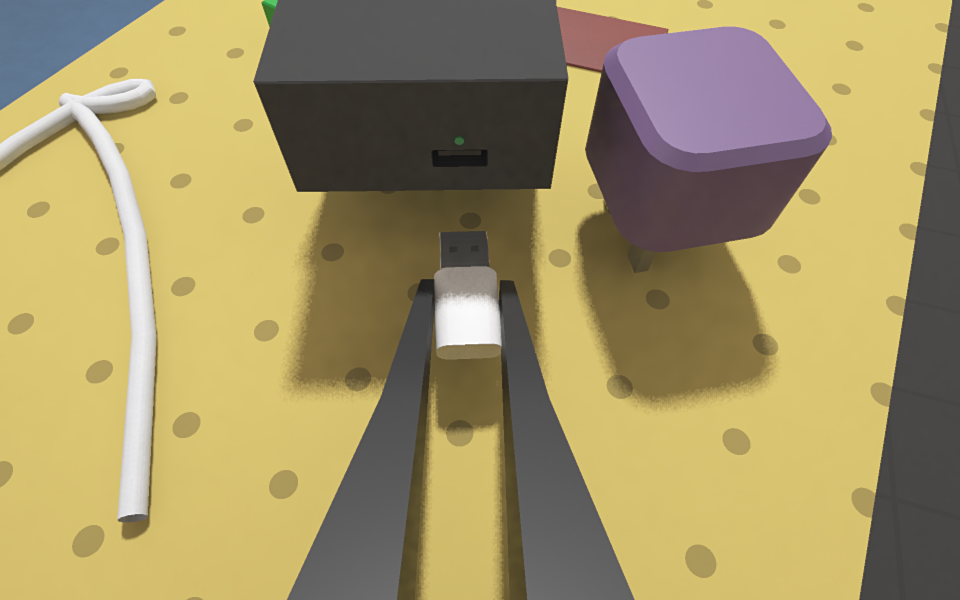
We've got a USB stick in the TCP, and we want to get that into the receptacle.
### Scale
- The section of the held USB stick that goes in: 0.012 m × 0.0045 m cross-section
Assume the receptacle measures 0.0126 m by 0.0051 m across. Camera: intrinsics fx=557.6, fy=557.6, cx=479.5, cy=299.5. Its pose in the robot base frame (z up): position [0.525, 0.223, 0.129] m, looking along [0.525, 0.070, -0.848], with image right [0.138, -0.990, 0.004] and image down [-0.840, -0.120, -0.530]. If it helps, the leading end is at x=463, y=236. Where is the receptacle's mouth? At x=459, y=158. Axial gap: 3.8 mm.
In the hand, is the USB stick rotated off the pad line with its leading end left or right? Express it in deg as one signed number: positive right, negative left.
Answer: -3

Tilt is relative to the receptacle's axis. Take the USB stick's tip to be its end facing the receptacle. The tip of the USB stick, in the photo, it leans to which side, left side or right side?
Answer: left

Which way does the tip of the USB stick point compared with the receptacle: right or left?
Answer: Left

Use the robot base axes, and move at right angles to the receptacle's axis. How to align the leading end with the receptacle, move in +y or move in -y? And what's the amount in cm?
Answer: 0.0 cm

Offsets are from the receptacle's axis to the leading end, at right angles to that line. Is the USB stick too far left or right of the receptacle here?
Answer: right

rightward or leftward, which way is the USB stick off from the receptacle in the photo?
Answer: rightward

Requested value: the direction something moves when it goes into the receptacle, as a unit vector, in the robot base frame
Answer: [0.99, 0.16, 0.00]

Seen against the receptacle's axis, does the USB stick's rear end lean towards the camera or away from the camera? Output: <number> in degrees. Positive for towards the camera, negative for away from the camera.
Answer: -1

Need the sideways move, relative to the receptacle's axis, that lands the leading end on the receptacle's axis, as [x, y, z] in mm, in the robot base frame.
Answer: [0.0, 0.2, 23.1]

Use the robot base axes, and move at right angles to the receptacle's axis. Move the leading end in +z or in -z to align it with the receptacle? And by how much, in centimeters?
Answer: +z, 2.3 cm

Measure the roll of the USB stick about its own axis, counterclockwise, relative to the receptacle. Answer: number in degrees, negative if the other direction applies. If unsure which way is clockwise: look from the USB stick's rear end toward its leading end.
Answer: -1

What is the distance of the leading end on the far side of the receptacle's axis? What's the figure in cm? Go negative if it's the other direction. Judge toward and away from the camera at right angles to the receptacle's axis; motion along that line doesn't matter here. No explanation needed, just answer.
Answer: +2.3

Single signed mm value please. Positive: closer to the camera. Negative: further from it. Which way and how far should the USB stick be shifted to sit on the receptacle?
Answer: 23

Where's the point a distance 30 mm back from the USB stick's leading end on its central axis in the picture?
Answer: x=468, y=340

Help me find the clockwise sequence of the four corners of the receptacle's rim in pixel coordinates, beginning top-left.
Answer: x=431, y=150, x=488, y=149, x=487, y=166, x=432, y=167

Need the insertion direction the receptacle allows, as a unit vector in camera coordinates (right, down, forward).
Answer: [-0.02, -0.85, 0.53]

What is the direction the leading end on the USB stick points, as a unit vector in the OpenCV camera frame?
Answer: [-0.06, -0.86, 0.51]

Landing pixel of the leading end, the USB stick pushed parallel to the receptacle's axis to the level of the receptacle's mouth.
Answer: x=463, y=224

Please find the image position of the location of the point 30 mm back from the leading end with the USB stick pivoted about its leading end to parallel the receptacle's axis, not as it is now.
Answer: x=463, y=340

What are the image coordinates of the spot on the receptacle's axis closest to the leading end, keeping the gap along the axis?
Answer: x=459, y=170
